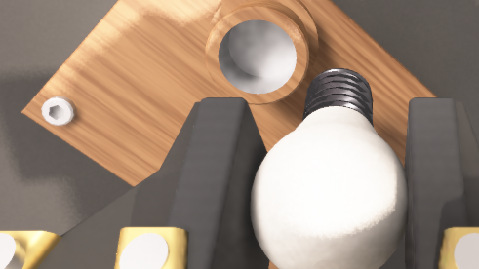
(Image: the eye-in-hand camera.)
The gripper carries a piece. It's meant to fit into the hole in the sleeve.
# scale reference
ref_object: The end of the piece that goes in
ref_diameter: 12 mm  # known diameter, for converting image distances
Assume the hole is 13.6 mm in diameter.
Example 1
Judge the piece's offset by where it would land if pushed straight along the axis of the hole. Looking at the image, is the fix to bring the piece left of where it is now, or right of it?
The fix is to bring it left.
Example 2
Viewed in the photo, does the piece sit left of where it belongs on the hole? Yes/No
No
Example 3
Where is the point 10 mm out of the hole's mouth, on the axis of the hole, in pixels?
(251, 70)
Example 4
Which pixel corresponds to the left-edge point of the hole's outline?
(218, 58)
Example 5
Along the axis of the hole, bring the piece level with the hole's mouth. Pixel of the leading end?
(339, 89)
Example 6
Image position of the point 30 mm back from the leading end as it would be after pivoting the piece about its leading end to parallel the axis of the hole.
(357, 164)
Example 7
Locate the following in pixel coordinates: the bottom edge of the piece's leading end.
(341, 119)
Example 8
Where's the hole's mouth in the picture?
(257, 57)
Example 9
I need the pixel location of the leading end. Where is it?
(340, 94)
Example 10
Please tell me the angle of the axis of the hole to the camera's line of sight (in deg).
13 degrees
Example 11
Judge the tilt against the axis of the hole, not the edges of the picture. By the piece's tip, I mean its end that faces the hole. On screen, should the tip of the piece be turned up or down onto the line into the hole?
down
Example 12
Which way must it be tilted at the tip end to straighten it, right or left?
left
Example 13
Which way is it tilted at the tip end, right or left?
right
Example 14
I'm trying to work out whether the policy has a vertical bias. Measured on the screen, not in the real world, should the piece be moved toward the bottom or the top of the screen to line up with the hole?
Top
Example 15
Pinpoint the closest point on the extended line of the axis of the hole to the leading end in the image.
(256, 61)
